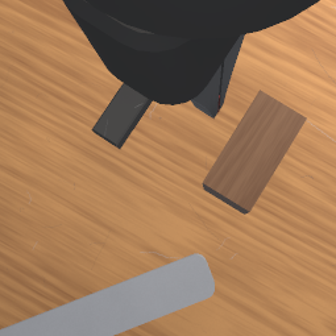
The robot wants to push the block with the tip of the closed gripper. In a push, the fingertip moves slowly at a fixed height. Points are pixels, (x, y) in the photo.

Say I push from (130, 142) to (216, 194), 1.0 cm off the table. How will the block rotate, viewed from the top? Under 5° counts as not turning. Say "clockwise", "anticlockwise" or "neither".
anticlockwise
